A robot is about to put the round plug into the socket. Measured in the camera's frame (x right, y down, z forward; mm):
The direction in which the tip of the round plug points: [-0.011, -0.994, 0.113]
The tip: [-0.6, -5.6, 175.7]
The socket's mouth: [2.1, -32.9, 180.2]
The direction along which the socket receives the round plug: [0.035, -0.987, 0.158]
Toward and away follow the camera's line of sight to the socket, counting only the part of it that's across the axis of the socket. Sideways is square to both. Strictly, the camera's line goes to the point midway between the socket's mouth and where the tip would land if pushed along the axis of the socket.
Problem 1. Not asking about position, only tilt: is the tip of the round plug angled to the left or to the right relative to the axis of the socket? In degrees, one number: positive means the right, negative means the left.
-2.6
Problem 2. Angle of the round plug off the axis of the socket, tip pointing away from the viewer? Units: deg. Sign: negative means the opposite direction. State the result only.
-2.6
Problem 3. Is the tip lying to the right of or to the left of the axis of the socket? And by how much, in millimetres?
1.8 mm left
